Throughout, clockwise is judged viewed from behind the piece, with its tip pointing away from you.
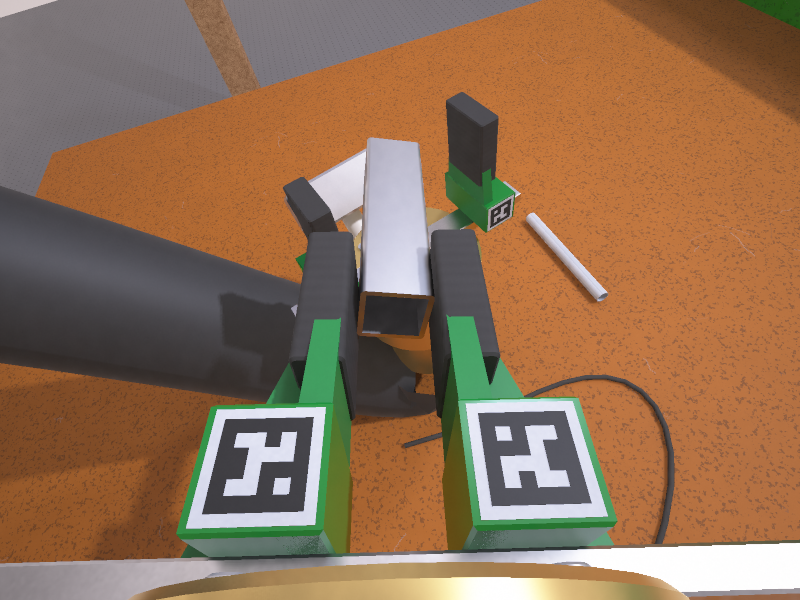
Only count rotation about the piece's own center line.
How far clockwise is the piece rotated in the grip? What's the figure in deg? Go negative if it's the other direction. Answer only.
8
